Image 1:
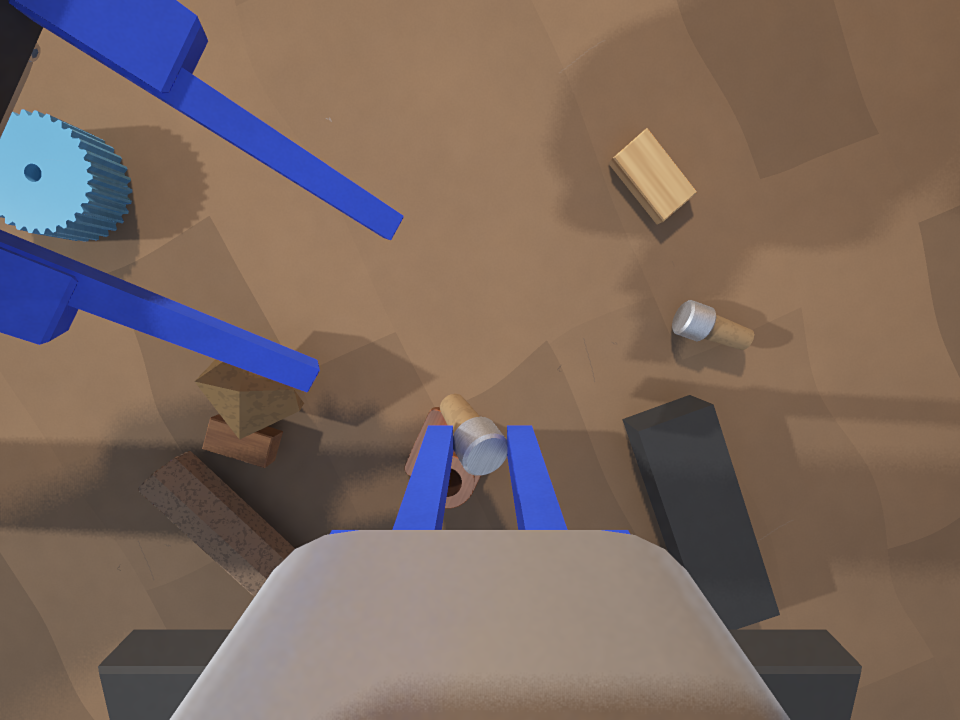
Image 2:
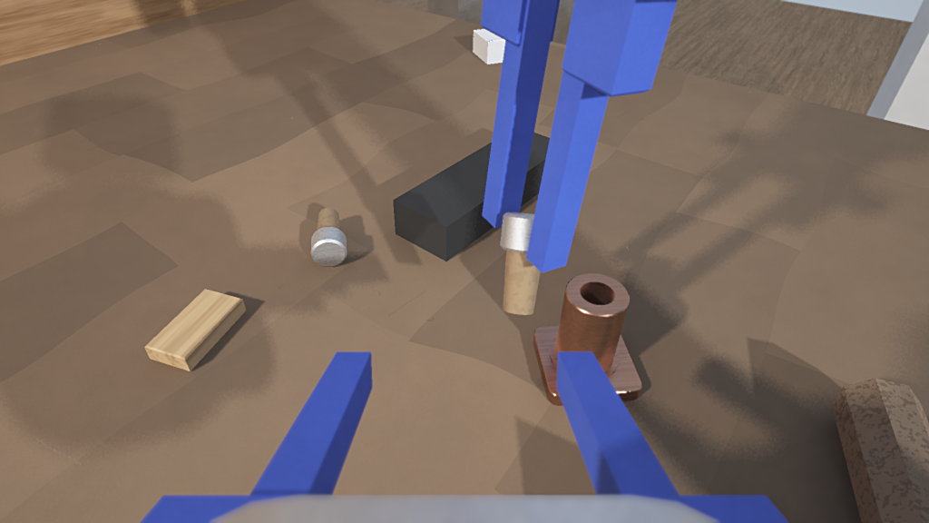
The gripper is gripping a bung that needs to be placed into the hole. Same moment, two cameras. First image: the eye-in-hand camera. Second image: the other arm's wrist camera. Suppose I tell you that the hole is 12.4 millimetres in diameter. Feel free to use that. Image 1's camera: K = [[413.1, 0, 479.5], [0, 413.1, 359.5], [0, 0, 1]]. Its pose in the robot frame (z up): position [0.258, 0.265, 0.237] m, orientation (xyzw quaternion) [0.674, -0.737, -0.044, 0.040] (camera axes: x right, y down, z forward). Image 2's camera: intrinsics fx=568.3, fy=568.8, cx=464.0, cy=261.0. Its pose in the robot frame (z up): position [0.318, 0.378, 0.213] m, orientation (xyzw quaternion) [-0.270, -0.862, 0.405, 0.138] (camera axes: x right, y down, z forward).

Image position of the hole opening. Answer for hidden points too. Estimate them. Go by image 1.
(446, 482)

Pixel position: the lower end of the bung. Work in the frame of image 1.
(452, 405)

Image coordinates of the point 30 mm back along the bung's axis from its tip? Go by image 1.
(484, 452)

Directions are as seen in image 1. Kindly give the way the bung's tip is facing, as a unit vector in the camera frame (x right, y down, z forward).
[-0.41, -0.43, 0.81]

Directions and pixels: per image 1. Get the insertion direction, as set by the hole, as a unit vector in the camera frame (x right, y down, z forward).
[0.00, -0.12, 0.99]

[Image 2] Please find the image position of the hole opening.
(597, 293)

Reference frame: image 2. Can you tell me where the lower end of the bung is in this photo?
(518, 311)

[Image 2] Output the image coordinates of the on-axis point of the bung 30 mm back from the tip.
(528, 221)

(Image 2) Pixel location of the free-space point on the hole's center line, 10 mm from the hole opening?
(602, 271)

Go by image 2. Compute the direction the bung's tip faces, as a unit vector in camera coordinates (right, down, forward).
[-0.10, 0.99, 0.14]

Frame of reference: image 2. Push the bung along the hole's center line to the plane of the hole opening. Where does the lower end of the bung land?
(517, 319)

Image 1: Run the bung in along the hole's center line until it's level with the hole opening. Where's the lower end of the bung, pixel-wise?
(453, 402)

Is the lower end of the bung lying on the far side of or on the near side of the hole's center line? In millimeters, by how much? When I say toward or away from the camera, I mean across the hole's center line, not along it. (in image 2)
Near side, 20.6 mm

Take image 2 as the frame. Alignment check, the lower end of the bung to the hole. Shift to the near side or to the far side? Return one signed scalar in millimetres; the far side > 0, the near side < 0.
20.6

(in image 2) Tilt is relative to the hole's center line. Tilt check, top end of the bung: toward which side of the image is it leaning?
Left

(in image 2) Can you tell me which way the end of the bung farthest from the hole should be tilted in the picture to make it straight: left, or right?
Right

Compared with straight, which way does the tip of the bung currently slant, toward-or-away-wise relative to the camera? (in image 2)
Toward the camera
